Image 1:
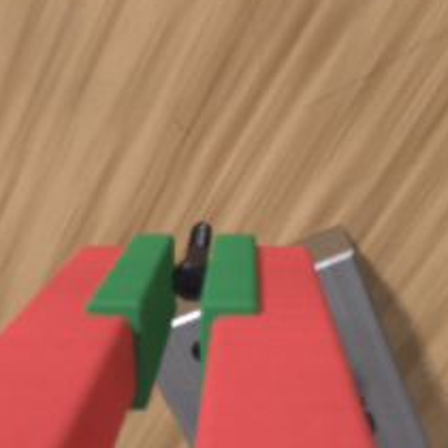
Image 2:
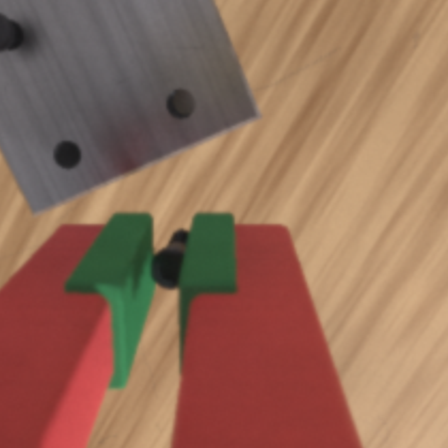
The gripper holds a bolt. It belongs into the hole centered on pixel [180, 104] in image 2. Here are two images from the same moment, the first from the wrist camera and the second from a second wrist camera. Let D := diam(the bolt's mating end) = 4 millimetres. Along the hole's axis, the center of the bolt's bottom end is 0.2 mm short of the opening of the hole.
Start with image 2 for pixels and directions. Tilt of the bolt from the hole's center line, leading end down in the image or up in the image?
Down
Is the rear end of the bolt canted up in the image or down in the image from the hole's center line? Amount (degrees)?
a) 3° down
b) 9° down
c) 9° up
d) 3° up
d
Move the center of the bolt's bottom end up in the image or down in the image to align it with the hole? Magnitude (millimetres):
24 mm up
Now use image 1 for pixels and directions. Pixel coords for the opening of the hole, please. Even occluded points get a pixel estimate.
x=204, y=351
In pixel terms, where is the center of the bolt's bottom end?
x=201, y=231
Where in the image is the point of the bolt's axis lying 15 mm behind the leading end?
x=195, y=263
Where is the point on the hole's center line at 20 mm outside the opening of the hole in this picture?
x=196, y=408
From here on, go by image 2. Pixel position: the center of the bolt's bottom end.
x=182, y=238
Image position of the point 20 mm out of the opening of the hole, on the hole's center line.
x=170, y=109
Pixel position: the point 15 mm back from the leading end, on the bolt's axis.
x=175, y=257
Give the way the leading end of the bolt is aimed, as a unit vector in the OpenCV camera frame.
[0.04, -0.20, 0.98]
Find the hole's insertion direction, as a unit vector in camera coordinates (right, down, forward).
[0.03, -0.25, 0.97]
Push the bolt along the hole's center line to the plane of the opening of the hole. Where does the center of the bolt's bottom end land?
x=182, y=238
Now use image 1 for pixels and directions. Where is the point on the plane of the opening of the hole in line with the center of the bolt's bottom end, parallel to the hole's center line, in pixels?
x=202, y=231
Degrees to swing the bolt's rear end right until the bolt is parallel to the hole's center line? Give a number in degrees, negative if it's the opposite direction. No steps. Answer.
-1
